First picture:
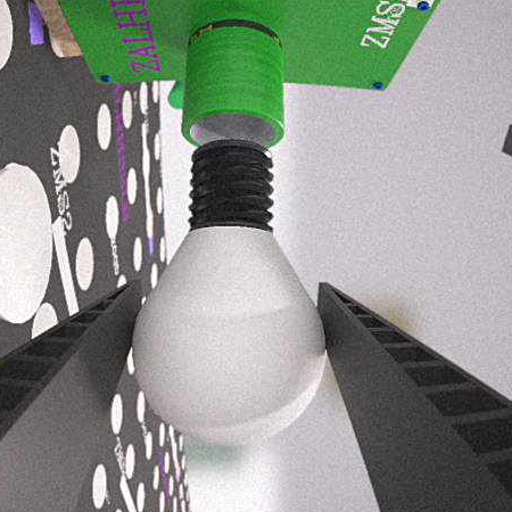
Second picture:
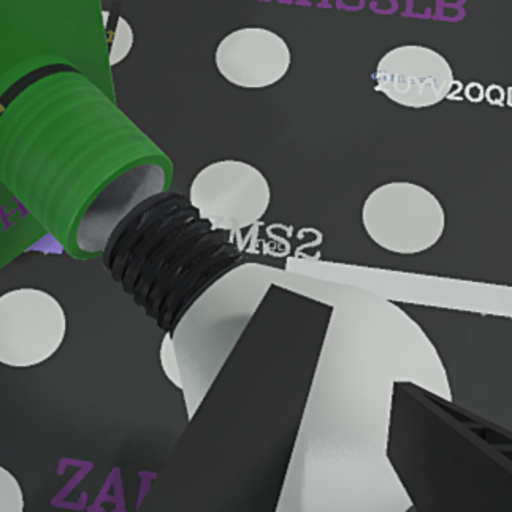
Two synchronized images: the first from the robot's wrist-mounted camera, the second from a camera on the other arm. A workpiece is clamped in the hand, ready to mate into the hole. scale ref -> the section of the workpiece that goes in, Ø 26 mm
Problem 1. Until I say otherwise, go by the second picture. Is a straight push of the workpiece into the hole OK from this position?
Yes. It's lined up and straight, so guide it straight in.
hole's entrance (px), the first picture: (232, 134)
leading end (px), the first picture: (232, 155)
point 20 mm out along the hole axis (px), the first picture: (231, 193)
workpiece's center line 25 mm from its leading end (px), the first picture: (230, 233)
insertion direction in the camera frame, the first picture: [0.01, -0.99, 0.17]
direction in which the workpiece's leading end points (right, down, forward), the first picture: [0.01, -0.99, 0.17]
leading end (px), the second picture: (141, 229)
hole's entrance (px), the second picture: (121, 209)
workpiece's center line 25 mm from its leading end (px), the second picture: (212, 302)
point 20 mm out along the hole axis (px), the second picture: (176, 265)
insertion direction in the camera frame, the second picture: [-0.65, -0.70, 0.29]
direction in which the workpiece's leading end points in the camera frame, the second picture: [-0.65, -0.70, 0.29]
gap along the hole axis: 7 mm
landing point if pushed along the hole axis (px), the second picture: (121, 209)
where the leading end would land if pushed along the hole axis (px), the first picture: (232, 134)
